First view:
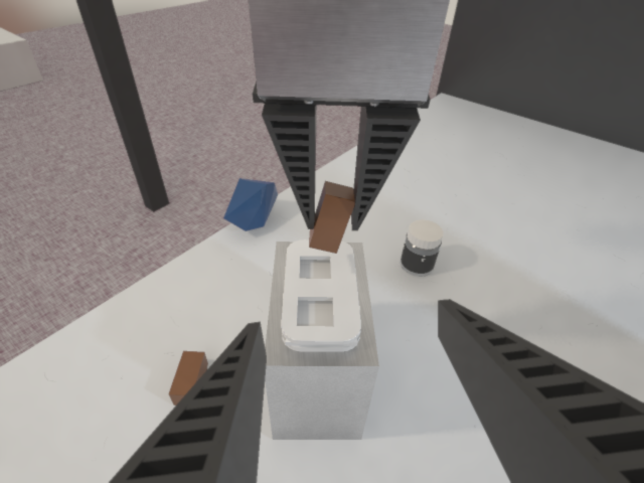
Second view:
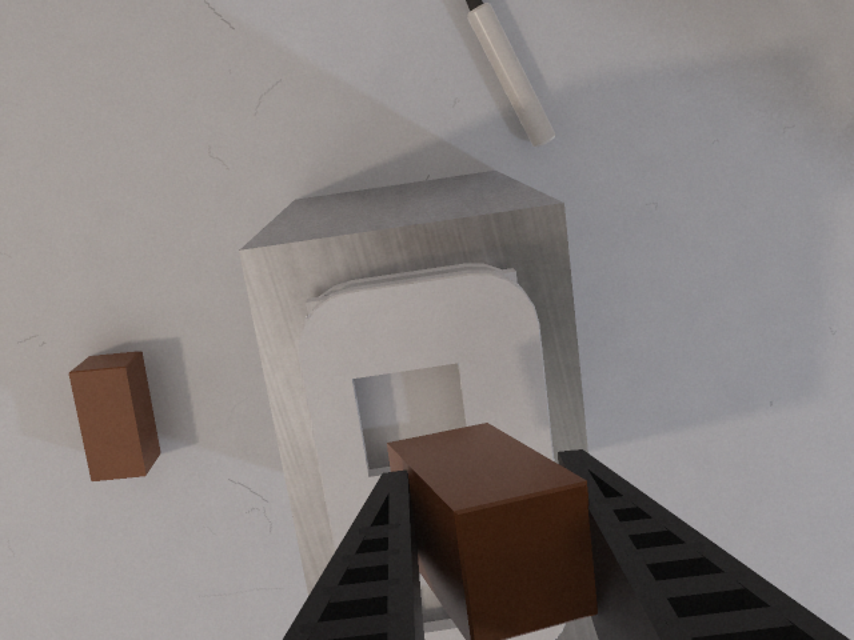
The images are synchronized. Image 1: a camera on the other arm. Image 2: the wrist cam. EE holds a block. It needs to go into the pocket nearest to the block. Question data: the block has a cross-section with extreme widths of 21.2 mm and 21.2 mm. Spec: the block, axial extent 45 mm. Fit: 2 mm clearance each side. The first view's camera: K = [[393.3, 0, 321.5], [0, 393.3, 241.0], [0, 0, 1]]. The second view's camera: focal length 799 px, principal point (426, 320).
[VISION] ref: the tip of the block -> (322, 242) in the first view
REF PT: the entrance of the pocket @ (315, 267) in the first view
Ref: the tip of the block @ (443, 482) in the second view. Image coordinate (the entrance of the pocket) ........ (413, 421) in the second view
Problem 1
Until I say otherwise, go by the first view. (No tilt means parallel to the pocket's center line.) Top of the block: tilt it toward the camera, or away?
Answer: Toward
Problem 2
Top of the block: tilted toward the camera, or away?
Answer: Away
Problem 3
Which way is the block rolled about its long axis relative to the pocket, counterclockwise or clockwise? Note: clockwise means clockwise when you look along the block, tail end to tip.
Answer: clockwise
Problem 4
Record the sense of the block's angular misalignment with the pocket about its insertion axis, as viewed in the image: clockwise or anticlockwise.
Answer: clockwise
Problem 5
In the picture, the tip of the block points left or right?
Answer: left
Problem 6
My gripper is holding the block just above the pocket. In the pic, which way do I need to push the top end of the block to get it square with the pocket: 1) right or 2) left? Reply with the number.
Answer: 2
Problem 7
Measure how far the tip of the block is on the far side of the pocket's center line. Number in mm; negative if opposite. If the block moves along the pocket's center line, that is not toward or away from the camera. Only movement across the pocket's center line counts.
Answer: -2.7
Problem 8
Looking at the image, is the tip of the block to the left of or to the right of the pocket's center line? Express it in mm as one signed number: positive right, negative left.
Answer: 5.0
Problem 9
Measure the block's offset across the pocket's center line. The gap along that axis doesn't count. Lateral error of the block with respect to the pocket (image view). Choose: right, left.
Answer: Right
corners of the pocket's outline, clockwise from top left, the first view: (300, 255), (330, 256), (331, 278), (299, 278)
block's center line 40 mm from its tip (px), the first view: (338, 197)
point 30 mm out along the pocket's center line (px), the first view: (316, 239)
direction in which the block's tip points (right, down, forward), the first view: [-0.27, 0.80, 0.54]
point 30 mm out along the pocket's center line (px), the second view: (418, 475)
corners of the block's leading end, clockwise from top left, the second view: (388, 444), (484, 424), (496, 519), (402, 541)
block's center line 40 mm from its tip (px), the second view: (518, 552)
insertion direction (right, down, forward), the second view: [-0.05, -0.24, 0.97]
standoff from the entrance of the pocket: 28.9 mm
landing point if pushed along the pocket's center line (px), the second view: (435, 428)
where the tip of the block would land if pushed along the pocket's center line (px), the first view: (321, 269)
